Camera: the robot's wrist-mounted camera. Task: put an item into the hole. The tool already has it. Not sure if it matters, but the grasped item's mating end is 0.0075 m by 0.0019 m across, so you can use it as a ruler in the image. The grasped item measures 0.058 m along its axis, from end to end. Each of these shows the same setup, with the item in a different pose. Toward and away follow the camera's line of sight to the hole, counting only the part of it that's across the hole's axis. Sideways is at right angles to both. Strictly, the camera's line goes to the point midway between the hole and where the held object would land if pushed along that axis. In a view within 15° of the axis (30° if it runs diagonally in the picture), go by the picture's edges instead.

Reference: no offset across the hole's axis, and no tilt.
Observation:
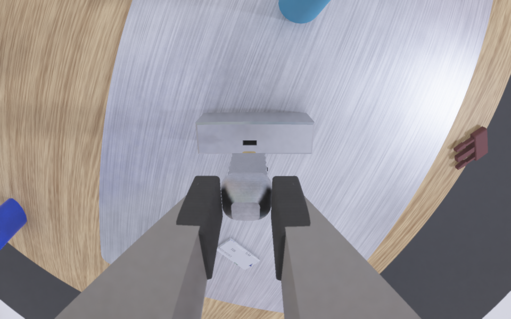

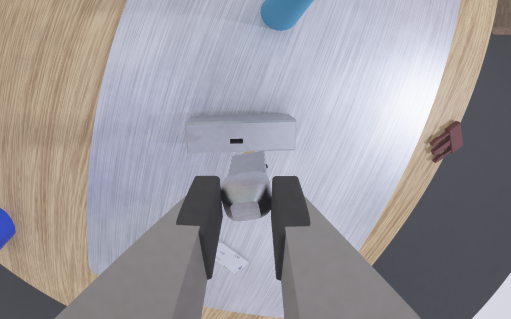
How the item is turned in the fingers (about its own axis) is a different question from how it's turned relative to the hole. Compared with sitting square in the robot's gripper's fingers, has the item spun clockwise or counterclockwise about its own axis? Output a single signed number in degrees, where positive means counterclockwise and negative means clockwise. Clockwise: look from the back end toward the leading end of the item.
+10
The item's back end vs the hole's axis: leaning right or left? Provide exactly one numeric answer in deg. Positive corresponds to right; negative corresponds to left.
-6

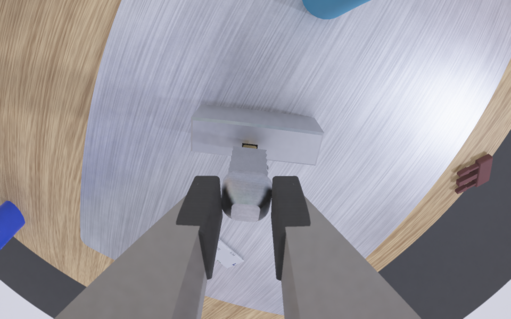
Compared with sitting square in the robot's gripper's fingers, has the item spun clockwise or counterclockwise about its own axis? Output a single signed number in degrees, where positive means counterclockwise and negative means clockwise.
-7
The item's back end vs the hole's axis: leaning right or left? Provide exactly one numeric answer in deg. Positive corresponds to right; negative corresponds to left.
0
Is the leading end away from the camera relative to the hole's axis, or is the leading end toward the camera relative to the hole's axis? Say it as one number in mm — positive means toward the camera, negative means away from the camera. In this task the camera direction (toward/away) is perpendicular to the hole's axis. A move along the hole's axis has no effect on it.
0

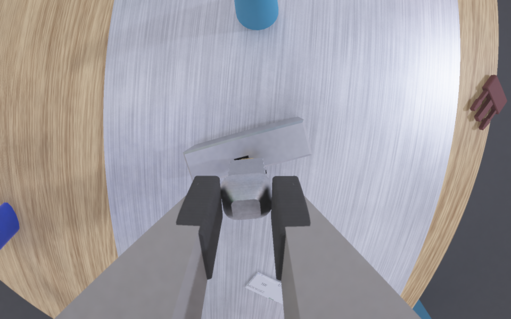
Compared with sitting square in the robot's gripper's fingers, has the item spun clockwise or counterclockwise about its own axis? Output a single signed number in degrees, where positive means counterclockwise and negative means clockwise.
+5
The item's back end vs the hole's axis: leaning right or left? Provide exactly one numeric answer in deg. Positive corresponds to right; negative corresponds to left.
+4
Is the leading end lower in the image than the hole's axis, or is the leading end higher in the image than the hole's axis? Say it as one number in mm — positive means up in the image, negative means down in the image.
+1

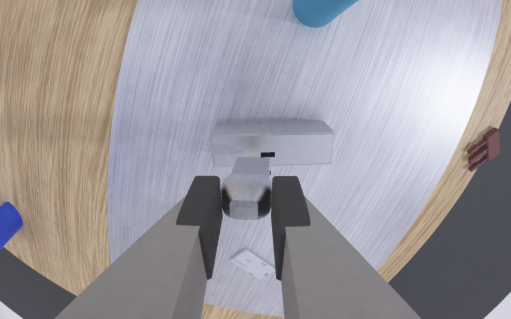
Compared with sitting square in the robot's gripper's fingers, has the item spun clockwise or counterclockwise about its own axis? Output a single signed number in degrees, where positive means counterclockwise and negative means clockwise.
0
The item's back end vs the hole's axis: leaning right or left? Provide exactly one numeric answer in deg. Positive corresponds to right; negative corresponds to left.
-3
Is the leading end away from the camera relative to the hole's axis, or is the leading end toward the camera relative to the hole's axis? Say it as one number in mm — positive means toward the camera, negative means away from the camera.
+2

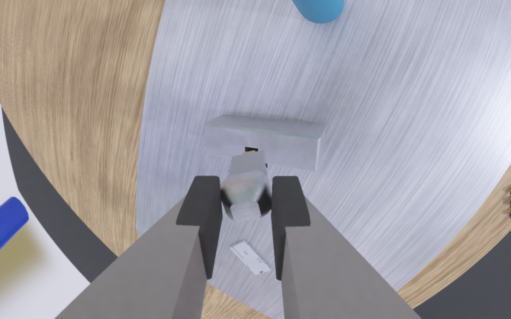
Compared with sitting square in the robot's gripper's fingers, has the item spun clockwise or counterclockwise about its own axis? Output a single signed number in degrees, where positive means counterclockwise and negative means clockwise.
+13
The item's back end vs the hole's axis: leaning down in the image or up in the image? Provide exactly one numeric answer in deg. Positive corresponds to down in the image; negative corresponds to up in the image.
+15
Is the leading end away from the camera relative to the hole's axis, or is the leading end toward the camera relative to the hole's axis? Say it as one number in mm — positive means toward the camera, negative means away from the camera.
+4

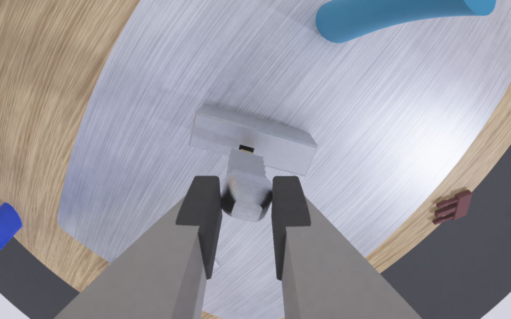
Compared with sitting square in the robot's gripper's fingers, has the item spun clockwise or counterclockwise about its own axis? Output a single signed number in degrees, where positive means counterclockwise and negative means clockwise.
-18
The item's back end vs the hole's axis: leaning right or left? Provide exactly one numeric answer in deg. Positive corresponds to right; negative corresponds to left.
+2
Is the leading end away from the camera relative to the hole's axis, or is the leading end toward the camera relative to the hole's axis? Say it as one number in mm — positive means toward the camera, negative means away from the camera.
0

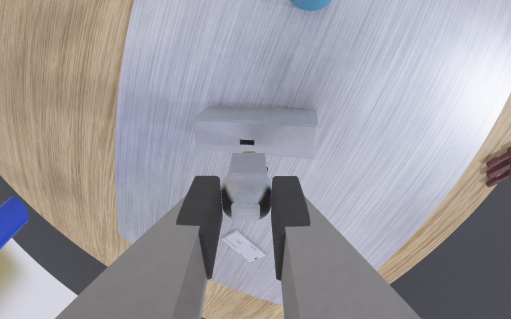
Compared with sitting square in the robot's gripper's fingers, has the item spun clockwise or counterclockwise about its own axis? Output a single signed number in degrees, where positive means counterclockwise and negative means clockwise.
0
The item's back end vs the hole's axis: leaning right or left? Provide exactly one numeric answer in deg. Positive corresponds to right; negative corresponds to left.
+8
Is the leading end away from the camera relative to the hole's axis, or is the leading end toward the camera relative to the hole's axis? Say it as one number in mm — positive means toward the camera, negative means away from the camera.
-1
